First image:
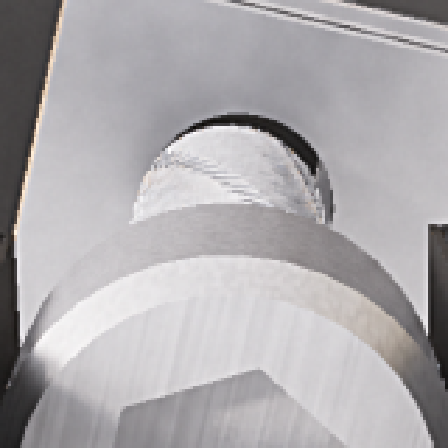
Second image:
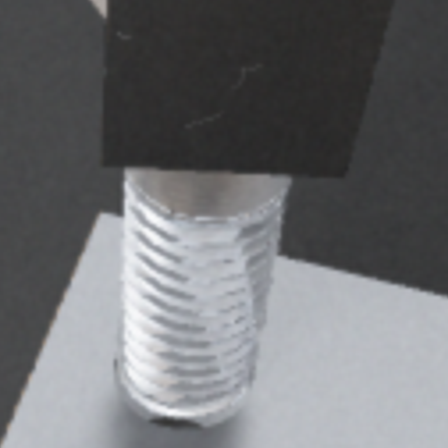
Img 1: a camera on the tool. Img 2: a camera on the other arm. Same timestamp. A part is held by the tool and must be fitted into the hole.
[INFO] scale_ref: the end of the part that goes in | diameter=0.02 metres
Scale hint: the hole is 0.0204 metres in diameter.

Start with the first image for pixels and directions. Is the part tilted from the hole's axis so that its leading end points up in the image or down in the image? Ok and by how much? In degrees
down, 1 deg

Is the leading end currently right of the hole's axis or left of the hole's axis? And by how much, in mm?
left, 1.2 mm
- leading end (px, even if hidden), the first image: (228, 214)
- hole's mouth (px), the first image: (239, 207)
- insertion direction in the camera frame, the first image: [-0.02, -0.27, 0.96]
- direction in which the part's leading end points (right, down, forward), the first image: [-0.01, -0.26, 0.97]
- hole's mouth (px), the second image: (183, 371)
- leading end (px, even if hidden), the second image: (184, 364)
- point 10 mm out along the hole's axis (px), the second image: (189, 327)
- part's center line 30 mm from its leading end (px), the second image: (202, 219)
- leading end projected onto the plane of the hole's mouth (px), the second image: (183, 377)
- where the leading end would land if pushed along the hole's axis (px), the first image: (228, 207)

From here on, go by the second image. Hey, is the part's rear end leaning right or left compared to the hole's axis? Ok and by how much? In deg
left, 1 deg
